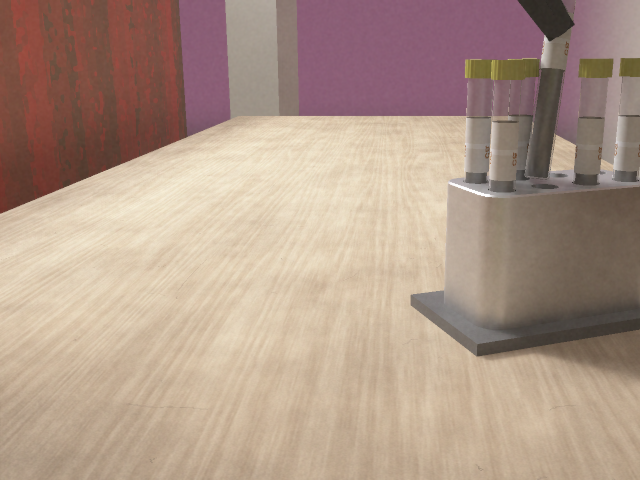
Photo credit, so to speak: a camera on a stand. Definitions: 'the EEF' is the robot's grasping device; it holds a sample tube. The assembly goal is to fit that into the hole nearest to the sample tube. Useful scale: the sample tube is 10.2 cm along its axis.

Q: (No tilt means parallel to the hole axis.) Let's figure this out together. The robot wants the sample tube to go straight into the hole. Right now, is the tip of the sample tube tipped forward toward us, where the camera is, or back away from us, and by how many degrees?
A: Forward toward us, 9 degrees.

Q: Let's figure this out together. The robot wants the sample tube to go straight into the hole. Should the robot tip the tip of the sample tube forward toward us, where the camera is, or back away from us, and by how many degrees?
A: Back away from us, 9 degrees.

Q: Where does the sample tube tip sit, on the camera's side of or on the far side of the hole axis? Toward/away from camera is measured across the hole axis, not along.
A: far side
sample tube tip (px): (536, 178)
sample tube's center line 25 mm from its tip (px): (544, 125)
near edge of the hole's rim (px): (544, 188)
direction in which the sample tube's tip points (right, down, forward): [-0.11, 0.99, 0.13]
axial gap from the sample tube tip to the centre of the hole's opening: 1.8 mm
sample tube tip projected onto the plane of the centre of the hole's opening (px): (536, 182)
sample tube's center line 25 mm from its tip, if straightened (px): (540, 125)
